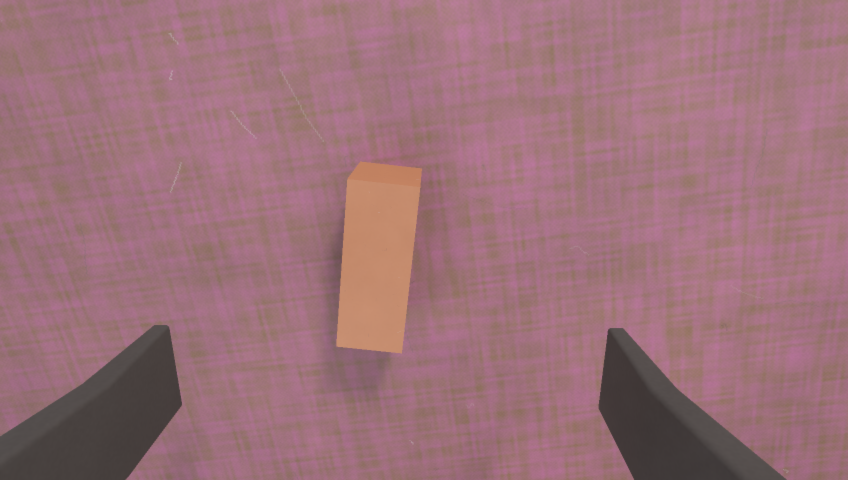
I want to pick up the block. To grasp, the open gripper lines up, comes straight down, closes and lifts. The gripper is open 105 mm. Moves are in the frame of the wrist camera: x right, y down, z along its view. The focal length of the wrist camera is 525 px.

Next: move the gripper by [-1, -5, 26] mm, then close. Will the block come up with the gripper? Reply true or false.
false

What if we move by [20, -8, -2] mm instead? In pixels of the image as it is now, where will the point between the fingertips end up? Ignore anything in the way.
[471, 338]

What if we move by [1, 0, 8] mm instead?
[393, 361]

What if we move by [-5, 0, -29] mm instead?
[350, 405]

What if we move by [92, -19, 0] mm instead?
[764, 289]

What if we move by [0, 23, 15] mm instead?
[392, 439]

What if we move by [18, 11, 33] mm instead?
[454, 378]
